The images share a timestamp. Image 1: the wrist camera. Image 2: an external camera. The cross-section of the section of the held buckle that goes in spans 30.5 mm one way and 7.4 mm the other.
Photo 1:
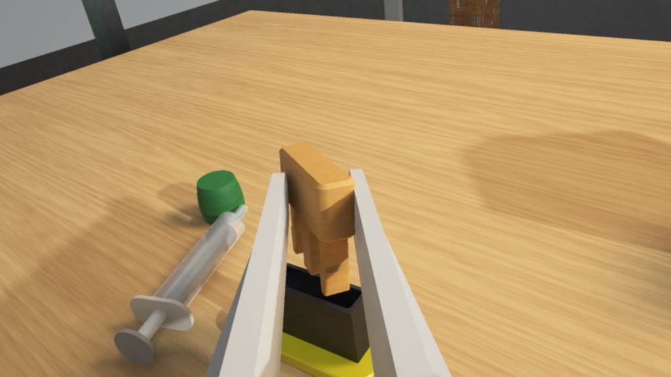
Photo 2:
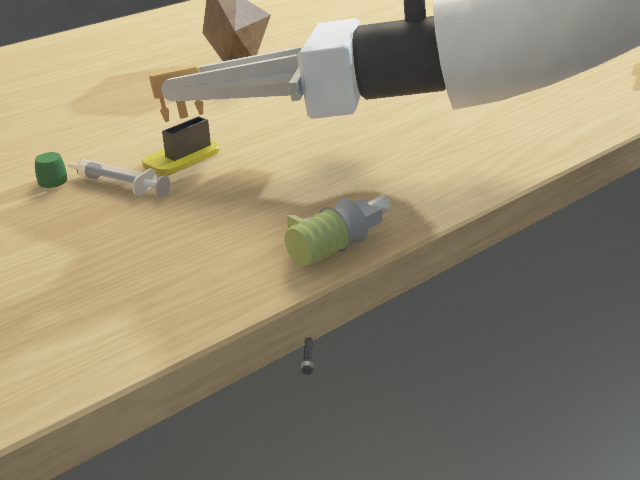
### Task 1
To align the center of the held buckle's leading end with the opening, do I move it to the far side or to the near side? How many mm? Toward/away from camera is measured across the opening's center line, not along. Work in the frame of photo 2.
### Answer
Near side, 3.3 mm
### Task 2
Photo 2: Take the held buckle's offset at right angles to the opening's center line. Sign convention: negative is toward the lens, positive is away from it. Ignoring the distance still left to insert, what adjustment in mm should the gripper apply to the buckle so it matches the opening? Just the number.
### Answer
-3.3
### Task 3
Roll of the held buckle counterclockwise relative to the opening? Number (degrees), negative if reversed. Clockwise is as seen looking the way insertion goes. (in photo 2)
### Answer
-34.5
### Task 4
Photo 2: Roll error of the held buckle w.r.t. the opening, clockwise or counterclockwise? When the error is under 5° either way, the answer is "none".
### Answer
Clockwise
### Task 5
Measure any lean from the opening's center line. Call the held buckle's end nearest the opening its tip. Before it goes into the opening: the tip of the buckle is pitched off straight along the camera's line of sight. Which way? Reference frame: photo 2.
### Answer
Toward the lens
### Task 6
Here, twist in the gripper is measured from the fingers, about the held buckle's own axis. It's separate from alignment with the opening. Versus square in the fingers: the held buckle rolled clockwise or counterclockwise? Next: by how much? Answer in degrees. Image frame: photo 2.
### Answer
Counterclockwise, 20.1°
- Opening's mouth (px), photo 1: [311, 284]
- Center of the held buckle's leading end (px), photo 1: [319, 268]
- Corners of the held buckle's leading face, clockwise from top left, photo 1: [292, 250], [314, 244], [350, 289], [325, 296]
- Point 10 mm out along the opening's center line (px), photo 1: [306, 258]
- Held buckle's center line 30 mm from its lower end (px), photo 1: [314, 173]
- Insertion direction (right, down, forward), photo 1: [0.12, 0.85, 0.52]
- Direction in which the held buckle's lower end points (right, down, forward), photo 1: [0.03, 0.92, 0.40]
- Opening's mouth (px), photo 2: [185, 125]
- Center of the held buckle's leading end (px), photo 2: [184, 117]
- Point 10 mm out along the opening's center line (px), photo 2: [183, 111]
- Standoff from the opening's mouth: 4.8 mm
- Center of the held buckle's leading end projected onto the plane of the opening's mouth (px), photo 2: [184, 123]
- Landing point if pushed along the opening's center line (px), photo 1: [321, 280]
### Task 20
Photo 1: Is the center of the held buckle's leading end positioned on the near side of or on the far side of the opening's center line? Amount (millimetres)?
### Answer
Far side, 0.9 mm
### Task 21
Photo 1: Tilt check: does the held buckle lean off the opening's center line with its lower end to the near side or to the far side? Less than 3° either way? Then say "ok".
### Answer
Near side
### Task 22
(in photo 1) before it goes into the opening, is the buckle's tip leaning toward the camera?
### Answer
yes
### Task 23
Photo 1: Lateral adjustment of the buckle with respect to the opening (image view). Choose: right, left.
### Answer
Left
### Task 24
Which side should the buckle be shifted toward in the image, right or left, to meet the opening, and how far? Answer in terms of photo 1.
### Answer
Left, 3.2 mm
